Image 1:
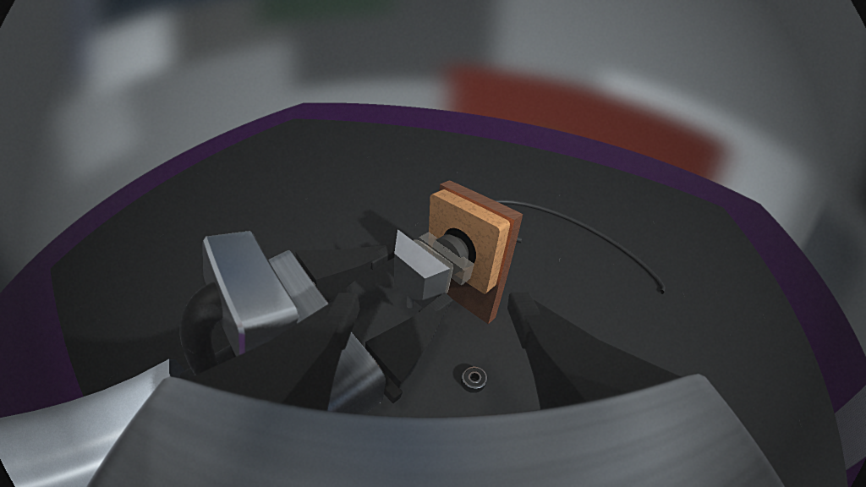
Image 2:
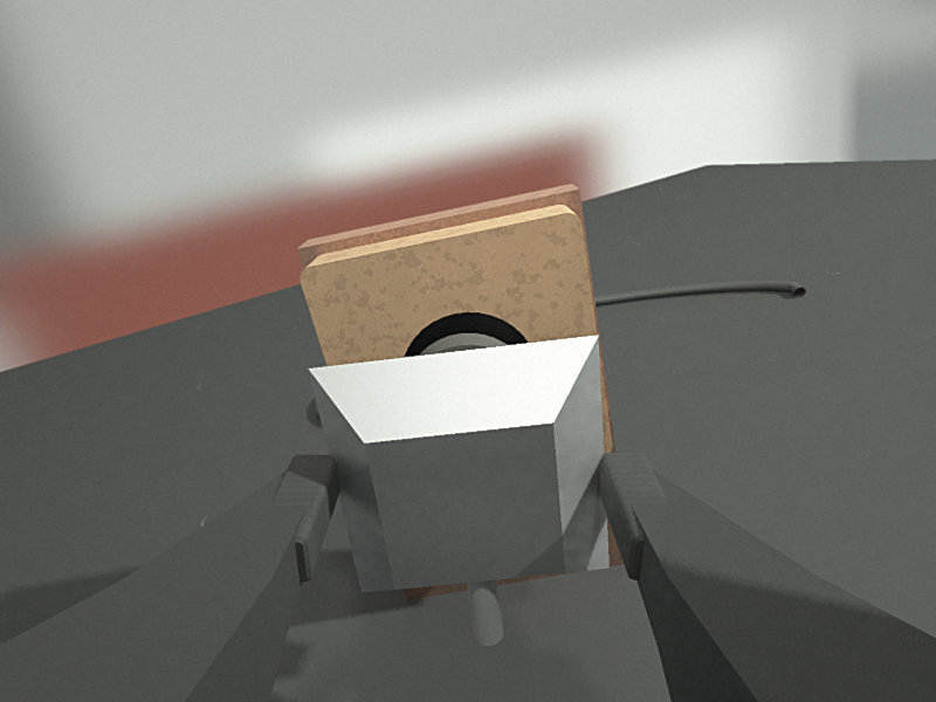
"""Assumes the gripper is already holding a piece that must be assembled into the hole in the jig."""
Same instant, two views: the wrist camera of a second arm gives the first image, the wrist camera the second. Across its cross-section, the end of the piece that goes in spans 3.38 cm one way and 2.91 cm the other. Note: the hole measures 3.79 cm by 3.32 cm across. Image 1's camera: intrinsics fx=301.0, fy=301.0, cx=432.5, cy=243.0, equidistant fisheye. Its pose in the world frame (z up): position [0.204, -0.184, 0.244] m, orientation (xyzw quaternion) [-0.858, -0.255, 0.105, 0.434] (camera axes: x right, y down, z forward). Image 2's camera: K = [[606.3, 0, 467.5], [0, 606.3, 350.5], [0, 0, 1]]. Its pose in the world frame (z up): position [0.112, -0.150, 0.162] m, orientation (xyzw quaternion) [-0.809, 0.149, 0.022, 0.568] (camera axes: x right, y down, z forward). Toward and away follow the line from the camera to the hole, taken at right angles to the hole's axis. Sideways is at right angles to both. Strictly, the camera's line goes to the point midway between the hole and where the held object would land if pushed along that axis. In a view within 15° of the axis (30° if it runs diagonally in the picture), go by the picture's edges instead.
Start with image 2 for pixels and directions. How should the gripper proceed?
Roll the piece 5° counterclockwise, as seen from its back end. Then guide it straight in.
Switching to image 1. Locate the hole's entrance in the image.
[459, 248]
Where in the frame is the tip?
[458, 248]
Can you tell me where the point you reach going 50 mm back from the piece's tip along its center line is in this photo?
[409, 279]
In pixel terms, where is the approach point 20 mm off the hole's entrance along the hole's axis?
[441, 259]
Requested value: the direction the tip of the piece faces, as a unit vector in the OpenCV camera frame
[0.70, -0.41, 0.59]
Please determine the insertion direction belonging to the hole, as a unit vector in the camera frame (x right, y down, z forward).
[0.70, -0.41, 0.59]
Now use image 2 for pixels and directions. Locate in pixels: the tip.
[468, 381]
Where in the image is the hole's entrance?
[469, 377]
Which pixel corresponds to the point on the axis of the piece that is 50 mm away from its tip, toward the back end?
[469, 506]
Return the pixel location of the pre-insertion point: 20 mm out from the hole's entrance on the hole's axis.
[470, 416]
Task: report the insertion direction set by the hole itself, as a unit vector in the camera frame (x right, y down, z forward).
[0.00, -0.36, 0.93]
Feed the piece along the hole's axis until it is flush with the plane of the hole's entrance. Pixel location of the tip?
[468, 381]
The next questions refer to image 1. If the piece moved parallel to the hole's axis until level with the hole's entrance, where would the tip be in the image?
[458, 248]
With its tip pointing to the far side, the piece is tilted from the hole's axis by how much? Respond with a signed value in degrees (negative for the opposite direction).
0
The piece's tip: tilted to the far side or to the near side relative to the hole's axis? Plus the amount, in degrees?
0°
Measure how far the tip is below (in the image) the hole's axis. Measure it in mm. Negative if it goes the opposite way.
0.2
